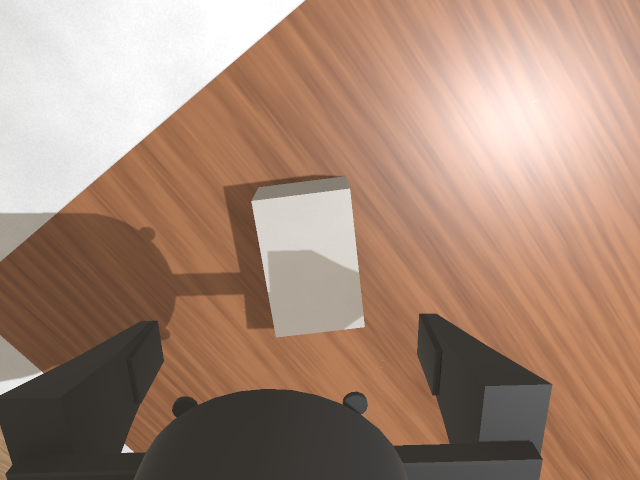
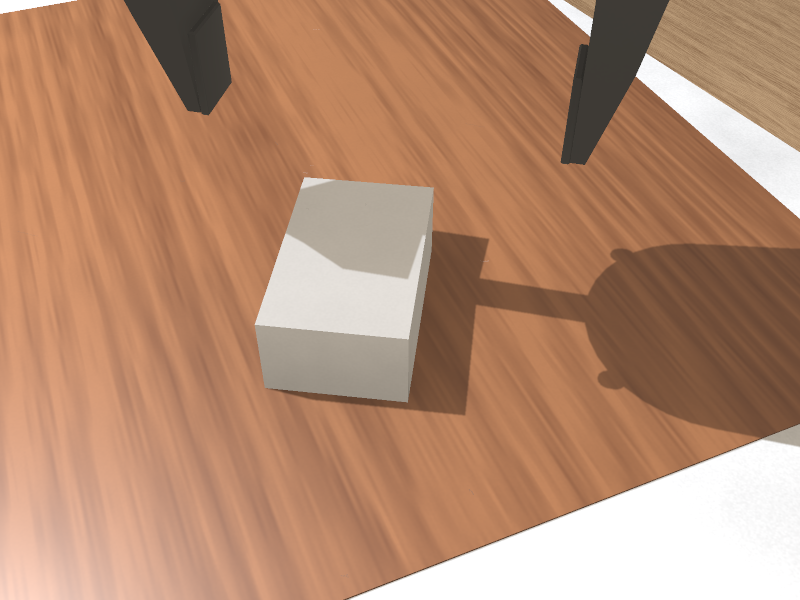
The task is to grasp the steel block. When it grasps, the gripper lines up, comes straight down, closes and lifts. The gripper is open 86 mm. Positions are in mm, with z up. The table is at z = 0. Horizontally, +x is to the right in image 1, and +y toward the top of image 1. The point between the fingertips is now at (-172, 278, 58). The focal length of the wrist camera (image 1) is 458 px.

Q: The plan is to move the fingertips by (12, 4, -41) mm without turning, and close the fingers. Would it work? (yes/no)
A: yes

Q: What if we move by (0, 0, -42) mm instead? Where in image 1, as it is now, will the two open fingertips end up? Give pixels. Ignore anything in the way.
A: (193, 287) and (396, 281)

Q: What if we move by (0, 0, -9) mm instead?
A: (169, 326) and (412, 320)
